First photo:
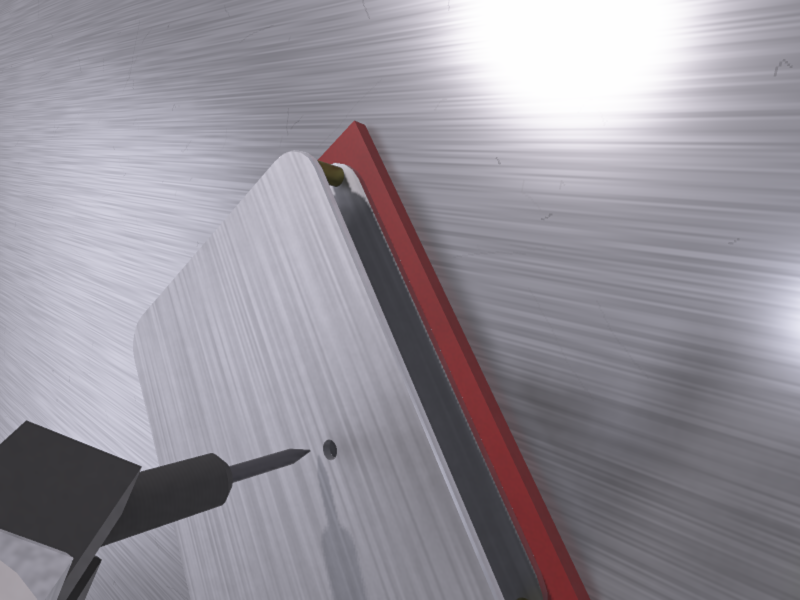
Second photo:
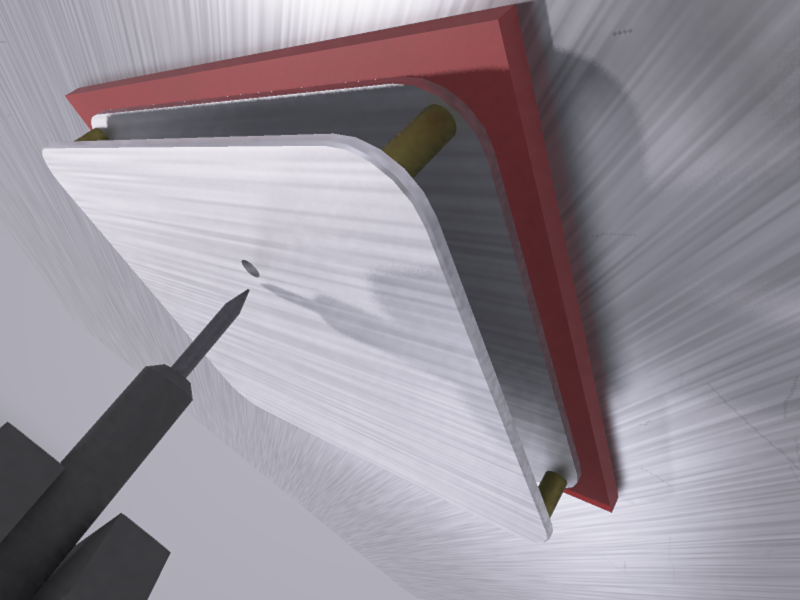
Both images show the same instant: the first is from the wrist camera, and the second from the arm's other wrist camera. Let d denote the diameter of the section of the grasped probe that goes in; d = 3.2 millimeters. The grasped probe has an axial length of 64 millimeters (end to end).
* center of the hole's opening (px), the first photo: (329, 449)
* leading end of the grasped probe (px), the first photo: (309, 450)
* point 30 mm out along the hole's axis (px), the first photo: (198, 481)
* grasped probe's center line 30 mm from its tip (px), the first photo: (168, 493)
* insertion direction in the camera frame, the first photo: [0.63, 0.03, 0.77]
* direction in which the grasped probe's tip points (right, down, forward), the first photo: [0.68, -0.04, 0.73]
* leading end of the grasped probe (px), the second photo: (248, 289)
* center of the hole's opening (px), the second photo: (250, 268)
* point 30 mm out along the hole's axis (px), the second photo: (116, 393)
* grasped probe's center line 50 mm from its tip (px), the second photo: (34, 542)
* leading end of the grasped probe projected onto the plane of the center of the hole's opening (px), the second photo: (255, 282)
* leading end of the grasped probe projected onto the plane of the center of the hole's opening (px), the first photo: (316, 449)
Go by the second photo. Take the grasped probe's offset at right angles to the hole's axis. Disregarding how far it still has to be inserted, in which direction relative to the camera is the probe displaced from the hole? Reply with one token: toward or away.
away
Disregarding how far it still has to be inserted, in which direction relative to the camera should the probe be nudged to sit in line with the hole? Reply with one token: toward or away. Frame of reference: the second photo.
toward
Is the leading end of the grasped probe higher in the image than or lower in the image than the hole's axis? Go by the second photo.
lower
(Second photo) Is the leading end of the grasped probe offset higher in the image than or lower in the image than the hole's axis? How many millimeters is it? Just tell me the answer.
lower, 2 mm
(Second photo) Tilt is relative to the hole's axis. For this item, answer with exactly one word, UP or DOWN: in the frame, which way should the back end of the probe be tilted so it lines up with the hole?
UP
